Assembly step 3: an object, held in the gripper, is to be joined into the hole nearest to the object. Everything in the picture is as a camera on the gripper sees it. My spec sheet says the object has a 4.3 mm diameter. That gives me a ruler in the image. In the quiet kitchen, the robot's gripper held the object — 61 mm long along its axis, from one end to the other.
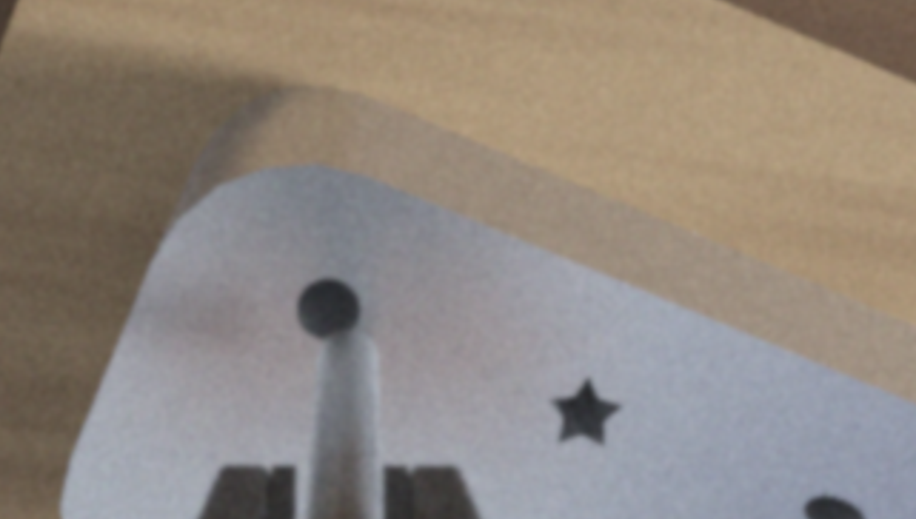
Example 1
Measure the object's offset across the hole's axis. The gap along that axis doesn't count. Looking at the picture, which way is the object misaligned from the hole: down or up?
Down
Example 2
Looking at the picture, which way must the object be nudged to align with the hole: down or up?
Up
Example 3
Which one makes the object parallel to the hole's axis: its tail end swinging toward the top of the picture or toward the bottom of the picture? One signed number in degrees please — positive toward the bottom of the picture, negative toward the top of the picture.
1
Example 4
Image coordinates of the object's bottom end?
(347, 359)
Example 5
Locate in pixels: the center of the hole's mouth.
(328, 309)
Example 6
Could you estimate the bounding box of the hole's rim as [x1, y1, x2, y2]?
[296, 278, 360, 340]
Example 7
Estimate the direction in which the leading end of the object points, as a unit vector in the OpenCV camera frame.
[0.01, -0.20, 0.98]
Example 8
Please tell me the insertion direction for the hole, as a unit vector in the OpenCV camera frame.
[0.00, -0.22, 0.98]
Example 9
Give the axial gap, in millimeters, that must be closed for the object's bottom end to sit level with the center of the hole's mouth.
Hard to tell when looking along the axis: probably 0 to 15 mm. A look from the side would settle it.
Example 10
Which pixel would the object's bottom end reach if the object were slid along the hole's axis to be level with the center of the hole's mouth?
(347, 341)
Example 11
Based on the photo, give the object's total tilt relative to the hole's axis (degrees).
1
